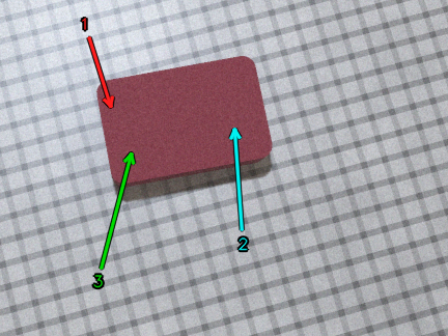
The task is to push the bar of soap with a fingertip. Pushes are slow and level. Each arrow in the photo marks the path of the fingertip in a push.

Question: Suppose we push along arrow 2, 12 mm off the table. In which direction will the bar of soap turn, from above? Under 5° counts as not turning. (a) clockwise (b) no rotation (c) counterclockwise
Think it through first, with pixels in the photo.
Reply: The push goes from [241, 229] to [234, 129].
In the photo, it goes mostly up.
The center of mass is at [182, 122].
The push's line passes right of the center of mass.
Pushing up, right of the center of mass, turns it counterclockwise.
Answer: c
